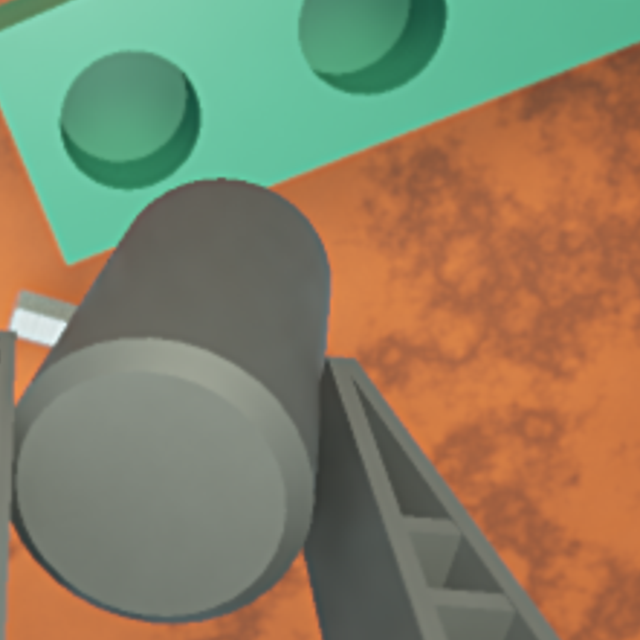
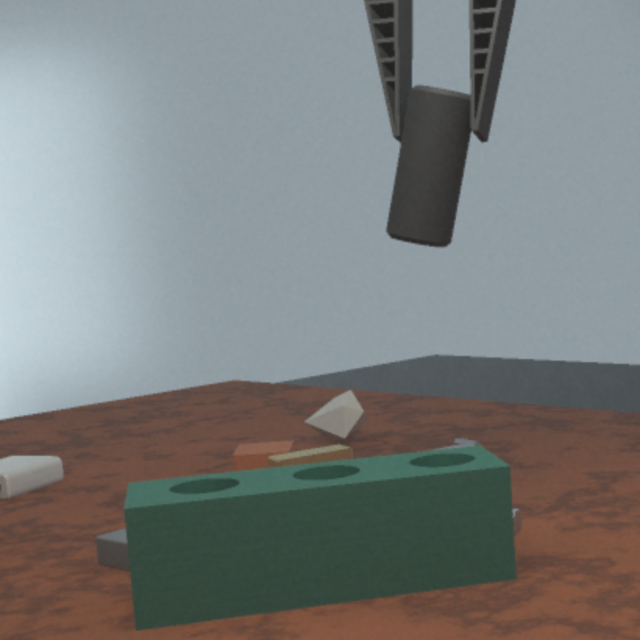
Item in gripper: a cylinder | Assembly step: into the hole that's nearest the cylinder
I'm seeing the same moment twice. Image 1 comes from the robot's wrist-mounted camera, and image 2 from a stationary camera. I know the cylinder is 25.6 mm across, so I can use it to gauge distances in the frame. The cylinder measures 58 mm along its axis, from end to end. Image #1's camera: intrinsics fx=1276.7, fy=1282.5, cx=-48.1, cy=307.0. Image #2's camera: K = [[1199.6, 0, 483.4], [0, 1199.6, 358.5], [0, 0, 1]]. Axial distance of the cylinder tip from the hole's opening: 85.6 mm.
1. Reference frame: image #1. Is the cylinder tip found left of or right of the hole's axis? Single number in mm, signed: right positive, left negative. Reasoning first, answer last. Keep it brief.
Tip at (222, 277), hole at (130, 121)
Gap along the axis ≈ 85.6 mm
Pushed straight in, it lands at (154, 129)
Its miss has a component of 24.7 px right
Scale that way ≈ 5.47 px/mm
Offset = 24.7 / 5.47 = 4.5 mm
Final answer: 4.5
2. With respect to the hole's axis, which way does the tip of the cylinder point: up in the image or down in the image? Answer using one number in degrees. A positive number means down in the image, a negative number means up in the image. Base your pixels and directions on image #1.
0
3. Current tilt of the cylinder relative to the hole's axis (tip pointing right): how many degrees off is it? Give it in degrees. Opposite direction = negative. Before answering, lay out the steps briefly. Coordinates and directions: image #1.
Tip at (222, 277)
50 mm back along its center line: (161, 453)
If it were straight, that would be at (307, 467)
The difference has a component of 143.5 px left
At about 11.86 px/mm, that's 143.5 / 11.86 = 12.1 mm
Its back end leans asin(12.1 / 50) = 14° that way, so its tip points right
Final answer: 14
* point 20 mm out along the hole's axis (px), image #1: (139, 145)
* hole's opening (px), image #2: (442, 460)
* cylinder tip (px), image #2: (417, 242)
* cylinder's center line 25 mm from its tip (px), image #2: (429, 177)
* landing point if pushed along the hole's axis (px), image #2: (431, 459)
